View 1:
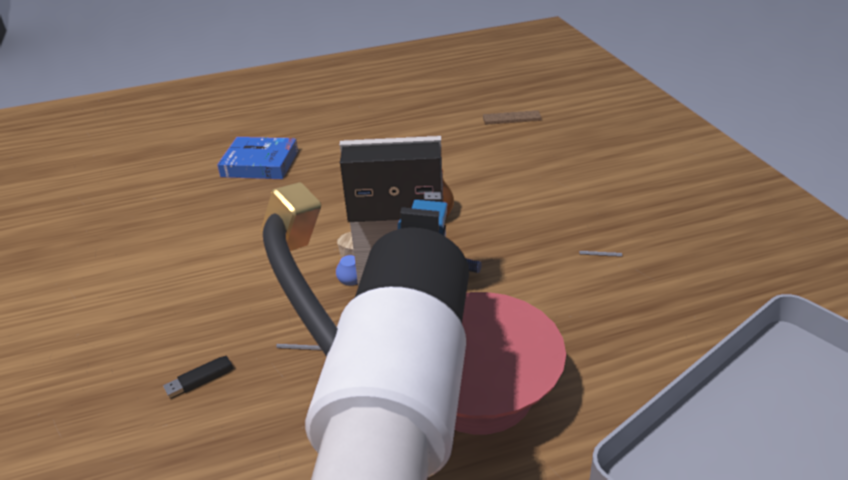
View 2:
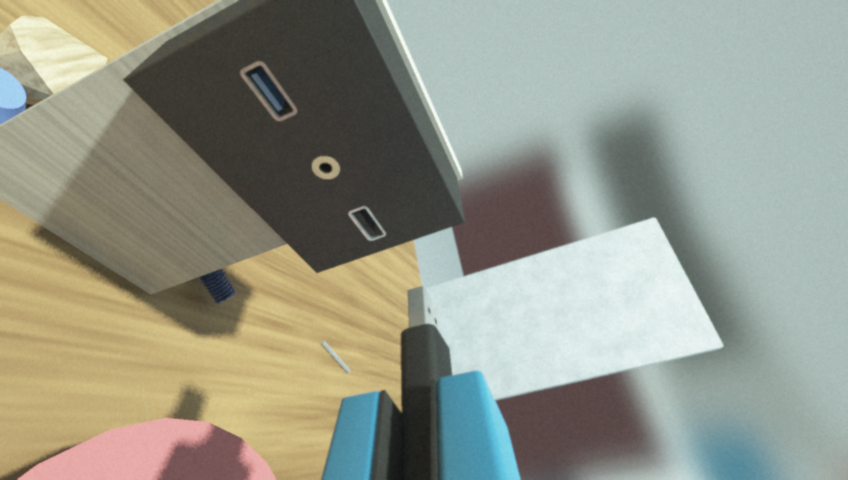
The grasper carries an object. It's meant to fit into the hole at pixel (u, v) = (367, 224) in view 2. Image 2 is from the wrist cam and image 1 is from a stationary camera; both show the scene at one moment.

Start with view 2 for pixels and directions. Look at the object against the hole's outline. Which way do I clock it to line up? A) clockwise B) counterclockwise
B
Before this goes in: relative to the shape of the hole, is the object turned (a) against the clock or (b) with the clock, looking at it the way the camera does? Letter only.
b
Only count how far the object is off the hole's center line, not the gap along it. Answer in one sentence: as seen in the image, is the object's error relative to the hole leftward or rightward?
Its error is rightward.
